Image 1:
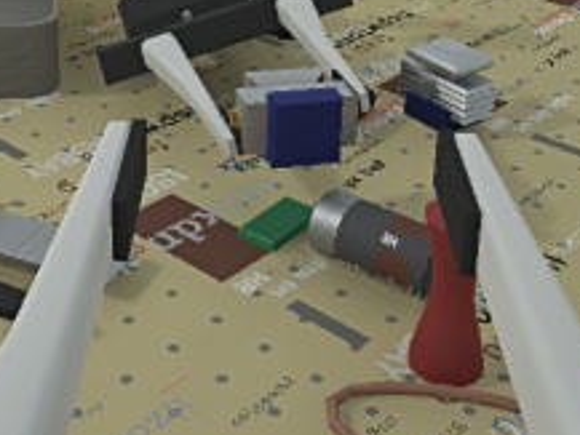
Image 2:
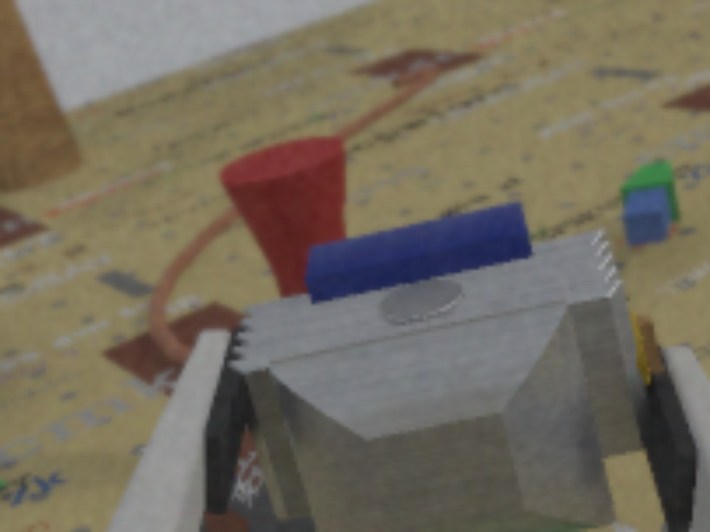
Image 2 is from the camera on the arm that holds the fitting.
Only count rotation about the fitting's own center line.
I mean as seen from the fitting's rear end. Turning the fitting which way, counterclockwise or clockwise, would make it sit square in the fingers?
clockwise
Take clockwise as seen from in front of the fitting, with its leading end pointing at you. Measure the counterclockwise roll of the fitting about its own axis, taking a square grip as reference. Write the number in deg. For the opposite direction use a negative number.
-15
